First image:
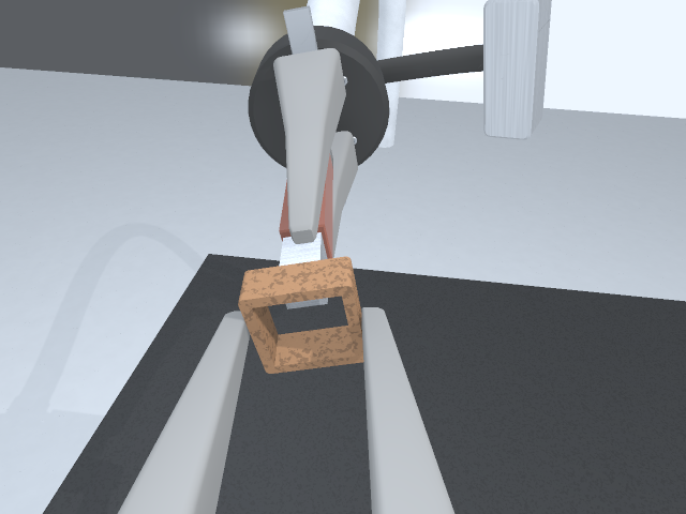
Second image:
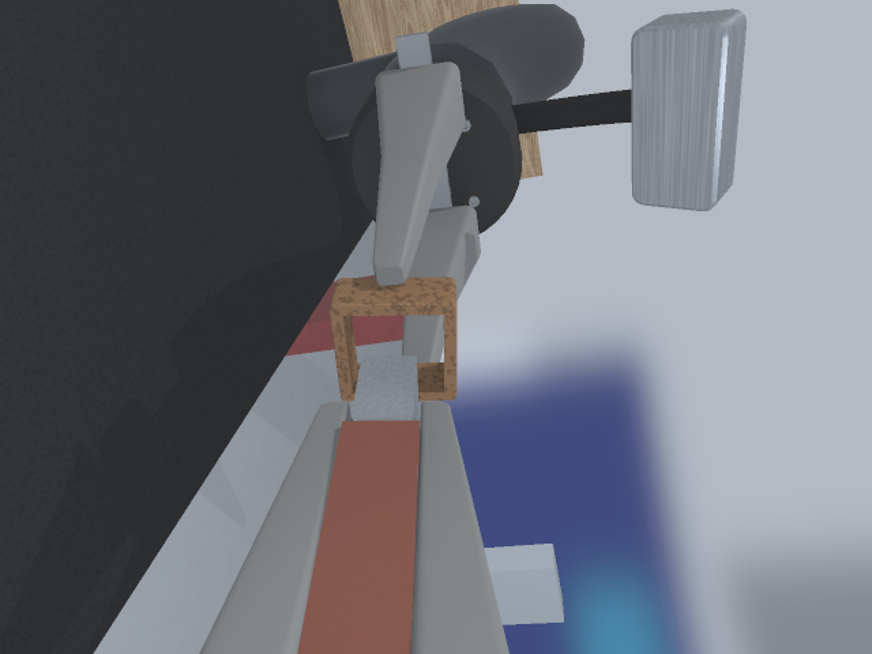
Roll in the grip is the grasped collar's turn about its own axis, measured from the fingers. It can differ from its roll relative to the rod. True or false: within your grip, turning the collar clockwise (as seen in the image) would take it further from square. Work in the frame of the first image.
False

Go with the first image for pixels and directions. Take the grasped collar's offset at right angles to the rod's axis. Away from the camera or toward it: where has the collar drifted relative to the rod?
Toward it

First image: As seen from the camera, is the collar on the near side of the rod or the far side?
near

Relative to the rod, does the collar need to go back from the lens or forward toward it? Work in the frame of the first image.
Back from the lens, 1.5 mm.

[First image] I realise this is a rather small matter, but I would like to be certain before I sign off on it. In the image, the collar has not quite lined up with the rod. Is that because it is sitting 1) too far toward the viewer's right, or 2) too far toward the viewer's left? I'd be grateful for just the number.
1

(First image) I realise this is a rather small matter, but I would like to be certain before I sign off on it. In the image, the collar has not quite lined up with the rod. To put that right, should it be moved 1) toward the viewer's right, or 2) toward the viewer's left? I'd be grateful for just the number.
2
